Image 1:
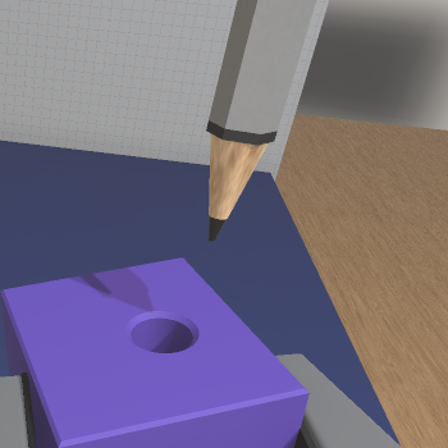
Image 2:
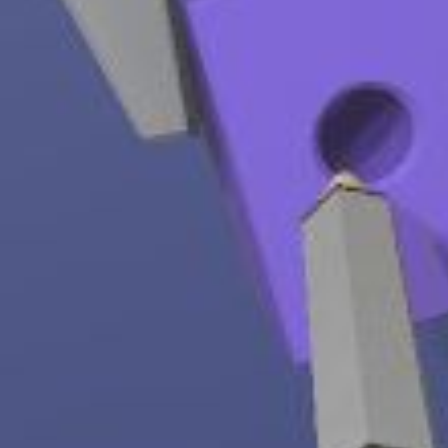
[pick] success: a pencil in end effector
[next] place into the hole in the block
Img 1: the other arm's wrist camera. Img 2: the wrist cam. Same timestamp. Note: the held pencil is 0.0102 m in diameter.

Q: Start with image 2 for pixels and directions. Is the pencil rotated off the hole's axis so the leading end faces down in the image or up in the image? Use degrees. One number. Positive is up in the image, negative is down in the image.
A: 5
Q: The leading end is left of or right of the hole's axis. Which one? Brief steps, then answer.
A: Leading end at [342, 173], hole at [367, 138]
Gap along the axis ≈ 19.5 mm
Pushed straight in, it lands at [310, 134]
Its miss has a component of 58.1 px left
Scale that way ≈ 8.23 px/mm
Offset = 58.1 / 8.23 = 7.1 mm
Final answer: Left
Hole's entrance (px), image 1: [161, 331]
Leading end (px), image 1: [211, 240]
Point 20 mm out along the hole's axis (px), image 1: [168, 236]
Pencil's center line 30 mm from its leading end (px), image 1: [263, 47]
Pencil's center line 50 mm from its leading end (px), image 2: [366, 357]
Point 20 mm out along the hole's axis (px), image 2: [406, 179]
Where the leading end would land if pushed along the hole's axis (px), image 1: [200, 333]
